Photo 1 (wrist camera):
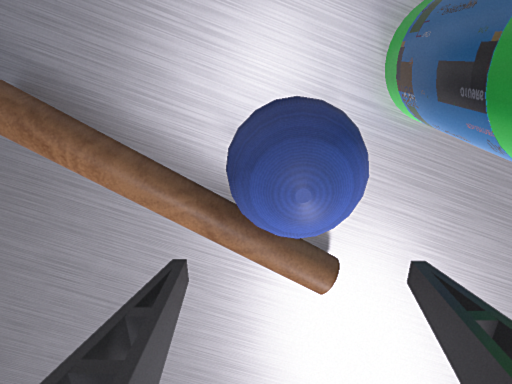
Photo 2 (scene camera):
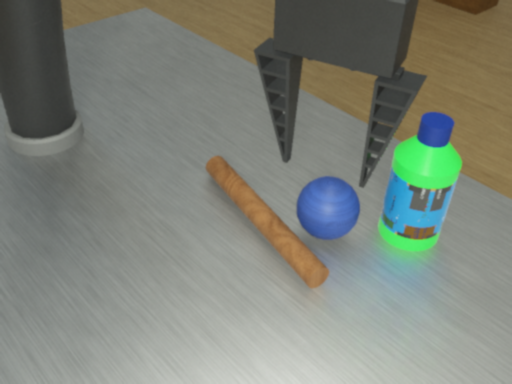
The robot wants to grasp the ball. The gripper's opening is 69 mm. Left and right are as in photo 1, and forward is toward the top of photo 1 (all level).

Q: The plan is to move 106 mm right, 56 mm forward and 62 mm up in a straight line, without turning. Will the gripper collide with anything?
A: No
